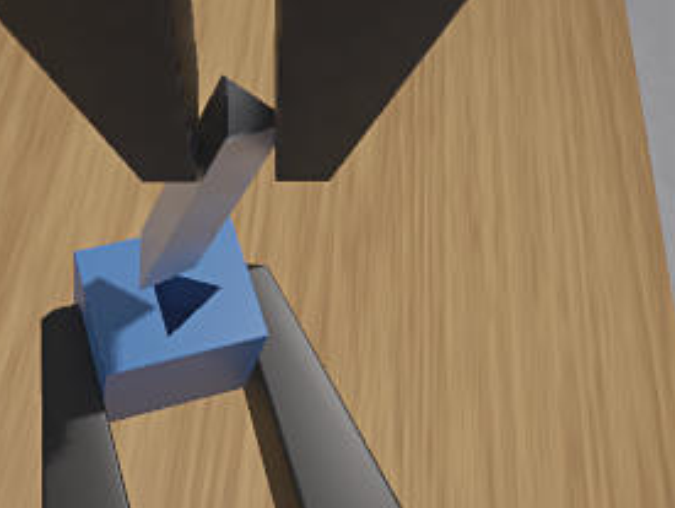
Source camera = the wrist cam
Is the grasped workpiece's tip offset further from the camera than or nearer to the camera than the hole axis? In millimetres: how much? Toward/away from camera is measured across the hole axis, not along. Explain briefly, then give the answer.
Tip at (157, 264), hole at (179, 297)
Gap along the axis ≈ 11.1 mm
Pushed straight in, it lands at (153, 289)
Its miss has a component of 2.5 px further from the camera
Scale that way ≈ 5.58 px/mm
Offset = 2.5 / 5.58 = 0.4 mm
Answer: 0.4 mm further

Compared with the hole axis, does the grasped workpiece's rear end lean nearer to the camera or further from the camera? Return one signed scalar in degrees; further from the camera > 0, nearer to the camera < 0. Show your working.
Tip at (157, 264)
30 mm back along its center line: (210, 173)
If it were straight, that would be at (171, 179)
The difference has a component of 15.2 px further from the camera
At about 6.55 px/mm, that's 15.2 / 6.55 = 2.3 mm
Its rear end leans asin(2.3 / 30) = 4° that way, so its tip points nearer to the camera
Answer: 4

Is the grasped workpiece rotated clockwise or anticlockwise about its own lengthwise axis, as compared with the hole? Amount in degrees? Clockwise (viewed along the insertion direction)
17 degrees clockwise

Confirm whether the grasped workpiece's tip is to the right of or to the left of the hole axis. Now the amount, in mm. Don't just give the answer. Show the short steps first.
Tip at (157, 264), hole at (179, 297)
Gap along the axis ≈ 11.1 mm
Pushed straight in, it lands at (153, 289)
Its miss has a component of 26.8 px to the left
Scale that way ≈ 5.98 px/mm
Offset = 26.8 / 5.98 = 4.5 mm
Answer: 4.5 mm left

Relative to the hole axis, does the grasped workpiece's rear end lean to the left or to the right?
Right

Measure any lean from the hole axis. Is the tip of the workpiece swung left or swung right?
It's swung left.

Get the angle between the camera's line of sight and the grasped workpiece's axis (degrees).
29

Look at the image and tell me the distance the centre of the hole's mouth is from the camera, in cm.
18.9 cm

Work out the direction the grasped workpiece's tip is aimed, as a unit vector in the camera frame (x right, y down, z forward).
[-0.32, 0.45, 0.83]

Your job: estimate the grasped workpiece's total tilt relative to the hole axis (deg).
11
